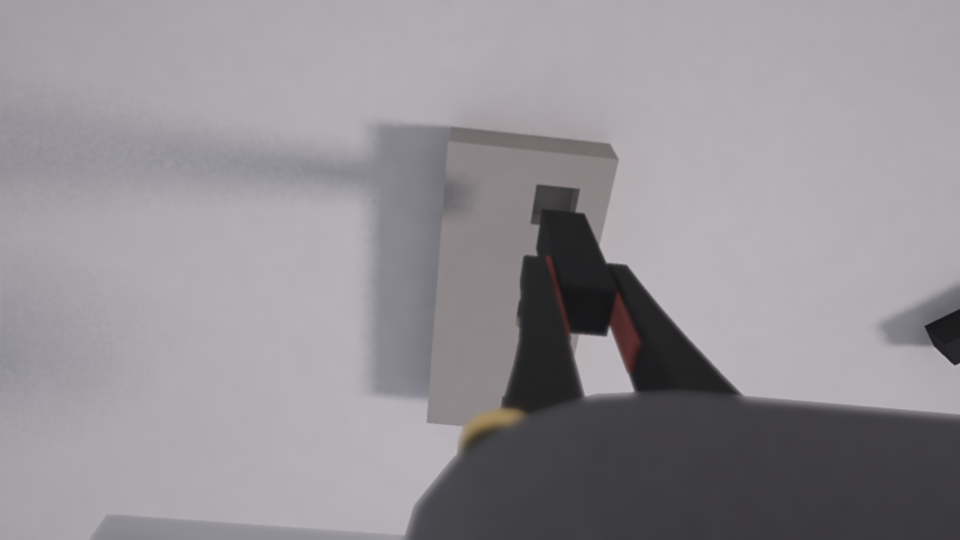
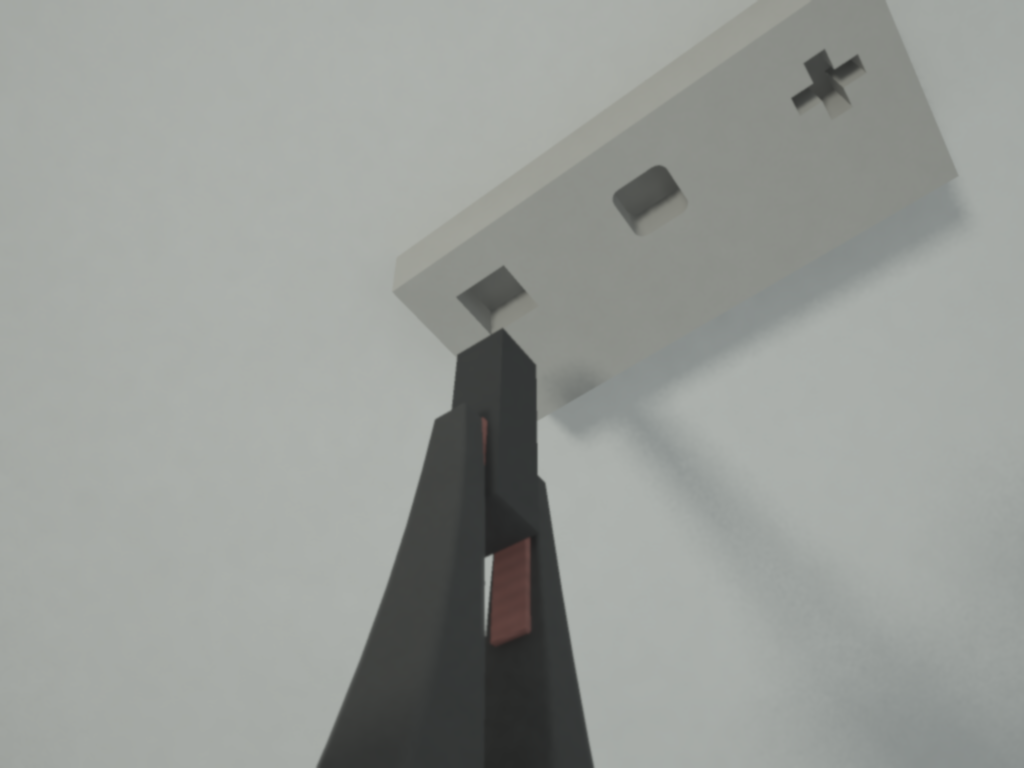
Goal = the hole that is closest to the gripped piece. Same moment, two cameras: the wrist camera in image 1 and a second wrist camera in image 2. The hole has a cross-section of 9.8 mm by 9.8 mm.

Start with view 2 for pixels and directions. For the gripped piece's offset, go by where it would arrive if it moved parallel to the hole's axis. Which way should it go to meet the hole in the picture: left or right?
Right
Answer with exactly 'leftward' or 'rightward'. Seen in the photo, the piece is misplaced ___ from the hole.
leftward
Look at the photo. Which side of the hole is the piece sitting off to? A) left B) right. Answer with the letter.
A
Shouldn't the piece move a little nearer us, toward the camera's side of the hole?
Yes
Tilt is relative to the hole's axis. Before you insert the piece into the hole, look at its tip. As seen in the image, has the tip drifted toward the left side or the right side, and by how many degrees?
The right side, 3 degrees
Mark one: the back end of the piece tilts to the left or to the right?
left
